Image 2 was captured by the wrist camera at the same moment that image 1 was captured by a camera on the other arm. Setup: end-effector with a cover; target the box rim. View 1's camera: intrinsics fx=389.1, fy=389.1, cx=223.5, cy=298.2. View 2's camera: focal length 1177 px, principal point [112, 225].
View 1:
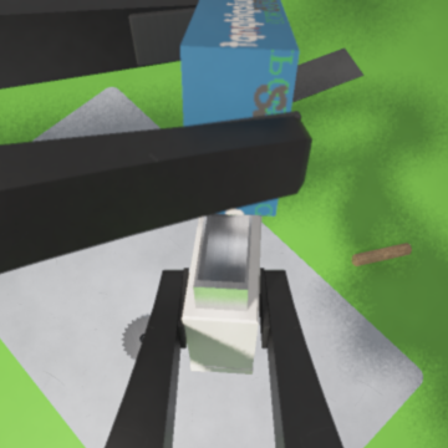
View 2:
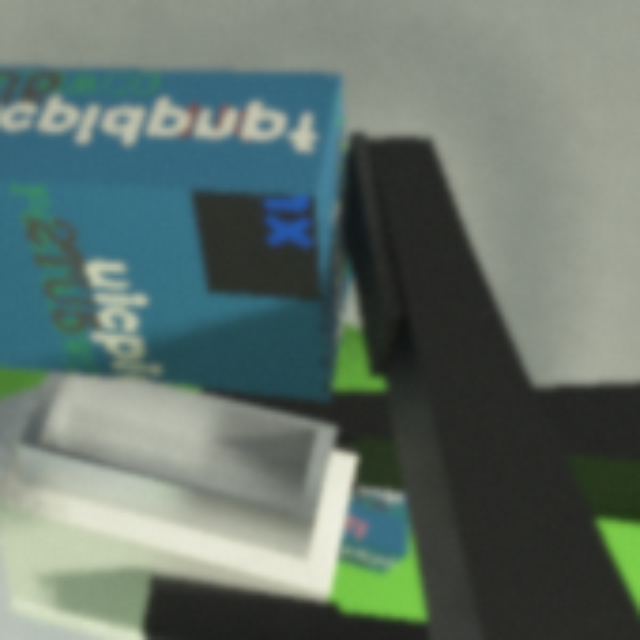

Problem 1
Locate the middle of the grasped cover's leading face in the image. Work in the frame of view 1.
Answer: [233, 166]

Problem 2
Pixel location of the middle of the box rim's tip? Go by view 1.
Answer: [226, 234]

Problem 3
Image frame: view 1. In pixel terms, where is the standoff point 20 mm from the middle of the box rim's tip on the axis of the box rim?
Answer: [225, 177]

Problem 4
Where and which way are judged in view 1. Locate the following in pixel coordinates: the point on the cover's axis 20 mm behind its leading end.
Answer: [237, 78]

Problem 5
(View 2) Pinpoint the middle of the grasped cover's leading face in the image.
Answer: [158, 322]

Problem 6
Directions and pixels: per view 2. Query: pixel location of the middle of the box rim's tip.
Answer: [177, 435]

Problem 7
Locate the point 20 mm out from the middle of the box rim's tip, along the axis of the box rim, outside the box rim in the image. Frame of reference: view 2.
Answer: [181, 344]

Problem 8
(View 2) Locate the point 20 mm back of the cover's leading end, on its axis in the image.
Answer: [131, 199]

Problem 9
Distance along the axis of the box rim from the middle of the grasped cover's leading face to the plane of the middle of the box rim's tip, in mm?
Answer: 20.9 mm

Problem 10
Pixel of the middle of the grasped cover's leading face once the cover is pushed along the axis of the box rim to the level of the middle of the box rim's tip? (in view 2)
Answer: [157, 419]

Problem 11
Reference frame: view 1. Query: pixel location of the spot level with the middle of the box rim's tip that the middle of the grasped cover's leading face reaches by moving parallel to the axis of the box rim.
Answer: [232, 226]

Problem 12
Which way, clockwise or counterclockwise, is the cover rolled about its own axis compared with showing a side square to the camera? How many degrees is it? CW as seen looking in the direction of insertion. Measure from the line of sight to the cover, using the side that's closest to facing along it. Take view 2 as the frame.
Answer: Clockwise, 23 degrees

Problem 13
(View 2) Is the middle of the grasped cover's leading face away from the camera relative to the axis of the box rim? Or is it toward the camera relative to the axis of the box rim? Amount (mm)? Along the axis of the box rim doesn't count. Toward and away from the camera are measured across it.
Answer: Away, 2.5 mm

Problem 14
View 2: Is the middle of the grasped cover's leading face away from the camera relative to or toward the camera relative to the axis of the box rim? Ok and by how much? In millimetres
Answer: Away, 2.5 mm

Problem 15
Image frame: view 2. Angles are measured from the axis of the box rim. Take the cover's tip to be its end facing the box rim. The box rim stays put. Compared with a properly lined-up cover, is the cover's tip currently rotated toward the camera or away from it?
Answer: The tip is rotated 4° toward the camera.

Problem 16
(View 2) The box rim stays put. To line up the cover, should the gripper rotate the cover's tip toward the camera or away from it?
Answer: Rotate the tip 4° away from the camera.

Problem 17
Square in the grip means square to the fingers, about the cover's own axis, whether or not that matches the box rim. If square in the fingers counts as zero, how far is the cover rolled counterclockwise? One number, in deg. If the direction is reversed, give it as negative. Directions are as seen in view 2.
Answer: -15

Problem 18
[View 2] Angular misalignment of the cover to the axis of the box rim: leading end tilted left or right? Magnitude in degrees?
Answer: Right, 9 degrees

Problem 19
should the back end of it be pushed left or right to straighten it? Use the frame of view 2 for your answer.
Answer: right

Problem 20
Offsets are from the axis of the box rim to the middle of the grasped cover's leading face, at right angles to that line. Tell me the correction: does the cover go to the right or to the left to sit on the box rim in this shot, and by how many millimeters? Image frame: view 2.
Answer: To the right, 2.8 millimeters

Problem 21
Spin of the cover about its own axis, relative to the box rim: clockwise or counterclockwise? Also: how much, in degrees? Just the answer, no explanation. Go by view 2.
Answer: Counterclockwise, 3 degrees
